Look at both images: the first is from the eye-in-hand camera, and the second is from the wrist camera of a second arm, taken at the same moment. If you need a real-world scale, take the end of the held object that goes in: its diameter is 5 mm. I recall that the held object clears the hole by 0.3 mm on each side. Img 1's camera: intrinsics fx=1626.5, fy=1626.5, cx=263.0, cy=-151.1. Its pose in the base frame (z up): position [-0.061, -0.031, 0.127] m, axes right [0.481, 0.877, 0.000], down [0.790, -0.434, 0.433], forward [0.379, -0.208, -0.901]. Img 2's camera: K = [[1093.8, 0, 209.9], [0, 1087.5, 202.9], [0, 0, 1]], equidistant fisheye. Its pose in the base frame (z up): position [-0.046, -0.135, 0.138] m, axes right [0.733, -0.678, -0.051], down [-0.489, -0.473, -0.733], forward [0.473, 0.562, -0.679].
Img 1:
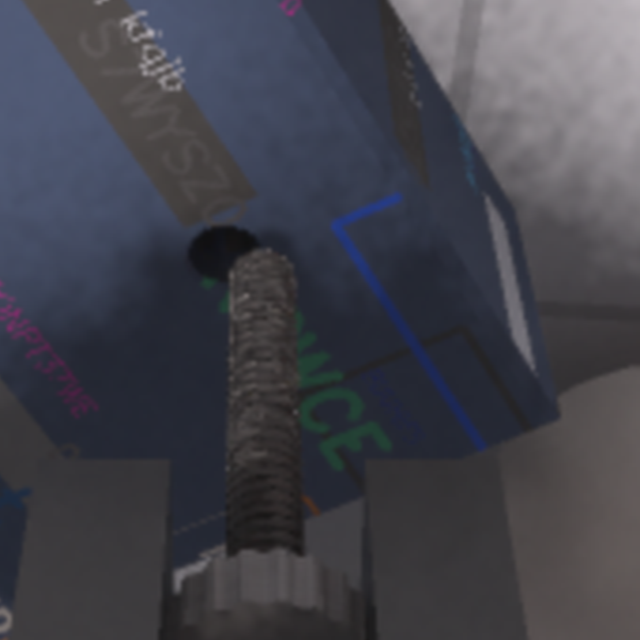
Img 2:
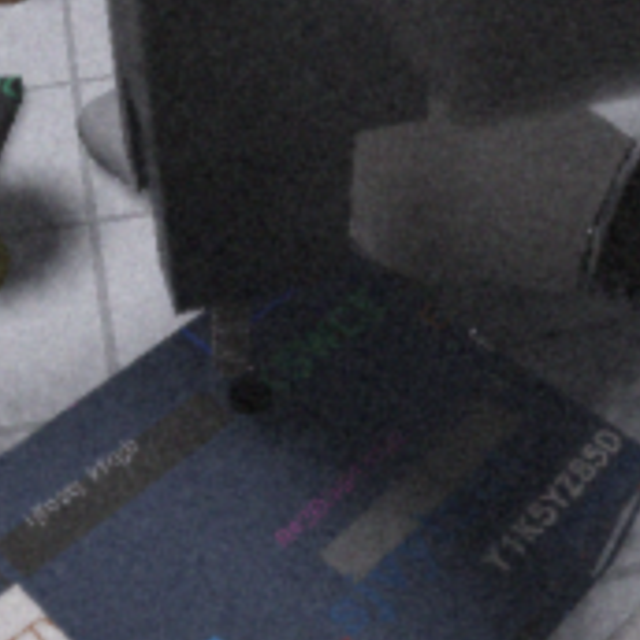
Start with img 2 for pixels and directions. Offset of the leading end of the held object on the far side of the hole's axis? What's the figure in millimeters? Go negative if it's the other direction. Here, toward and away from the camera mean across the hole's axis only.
+3

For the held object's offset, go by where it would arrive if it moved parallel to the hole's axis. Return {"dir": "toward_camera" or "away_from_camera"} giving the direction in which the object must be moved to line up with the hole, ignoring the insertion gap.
{"dir": "toward_camera"}

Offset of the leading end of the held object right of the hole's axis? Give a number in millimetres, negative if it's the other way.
-2

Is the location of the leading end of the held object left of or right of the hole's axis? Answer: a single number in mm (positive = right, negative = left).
-2
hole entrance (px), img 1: (224, 257)
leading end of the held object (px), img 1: (262, 274)
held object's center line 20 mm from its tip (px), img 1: (264, 486)
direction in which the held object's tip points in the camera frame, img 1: [-0.01, -0.44, 0.90]
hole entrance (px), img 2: (250, 395)
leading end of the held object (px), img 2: (233, 363)
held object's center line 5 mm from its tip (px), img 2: (232, 337)
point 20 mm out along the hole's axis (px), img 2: (246, 288)
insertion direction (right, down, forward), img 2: [0.05, 0.73, 0.68]
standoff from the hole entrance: 4 mm
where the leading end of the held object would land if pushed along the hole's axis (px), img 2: (234, 380)
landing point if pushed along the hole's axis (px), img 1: (262, 243)
